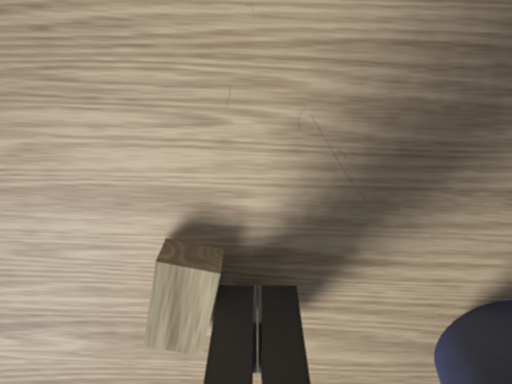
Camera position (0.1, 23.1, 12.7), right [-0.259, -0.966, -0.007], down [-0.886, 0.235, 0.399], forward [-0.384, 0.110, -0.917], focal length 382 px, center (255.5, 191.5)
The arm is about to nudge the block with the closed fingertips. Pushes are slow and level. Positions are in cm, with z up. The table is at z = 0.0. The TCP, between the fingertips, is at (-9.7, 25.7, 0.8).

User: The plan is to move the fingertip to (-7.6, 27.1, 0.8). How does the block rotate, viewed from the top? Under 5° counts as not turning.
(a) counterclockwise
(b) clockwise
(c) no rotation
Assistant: a

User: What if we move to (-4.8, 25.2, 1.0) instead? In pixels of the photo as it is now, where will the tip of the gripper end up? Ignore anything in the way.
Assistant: (235, 197)
